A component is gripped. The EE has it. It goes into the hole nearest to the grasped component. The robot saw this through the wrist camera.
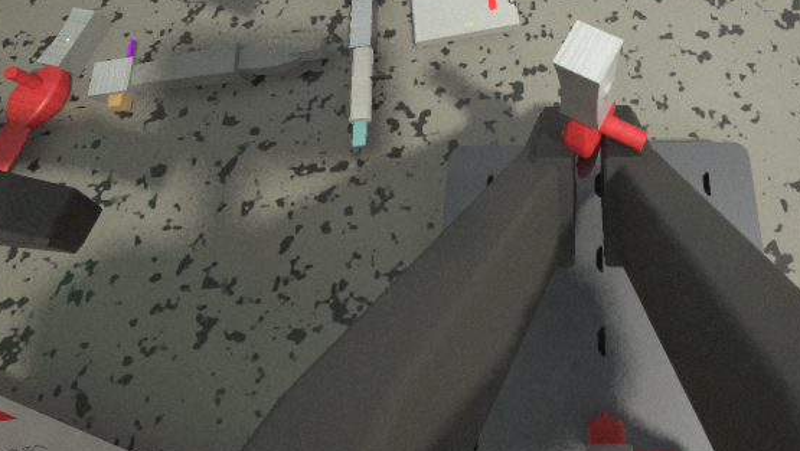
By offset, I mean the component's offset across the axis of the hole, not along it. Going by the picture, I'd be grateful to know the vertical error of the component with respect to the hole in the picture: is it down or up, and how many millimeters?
Up, 1 mm
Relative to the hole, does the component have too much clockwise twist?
Yes.
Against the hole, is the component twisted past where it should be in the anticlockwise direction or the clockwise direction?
clockwise
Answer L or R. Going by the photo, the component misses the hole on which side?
L
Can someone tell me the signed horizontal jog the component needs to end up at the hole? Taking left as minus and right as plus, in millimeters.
+2 mm
